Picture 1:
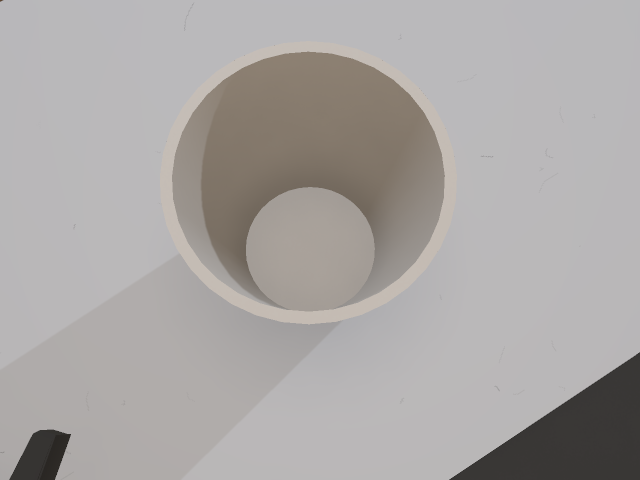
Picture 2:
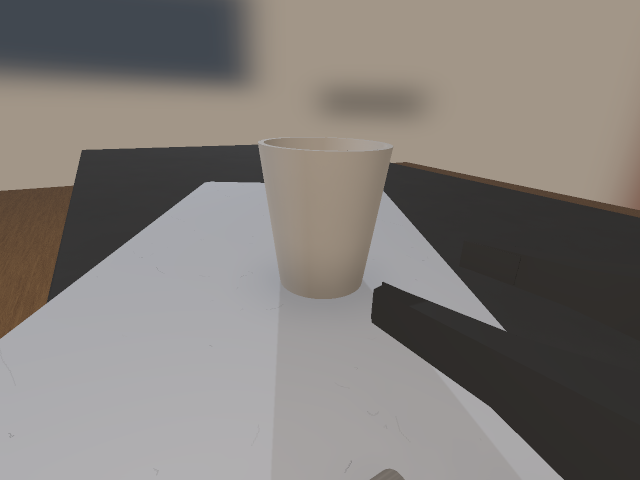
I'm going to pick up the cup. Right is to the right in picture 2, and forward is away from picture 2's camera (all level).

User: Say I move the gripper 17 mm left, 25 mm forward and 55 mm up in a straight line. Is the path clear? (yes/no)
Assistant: yes
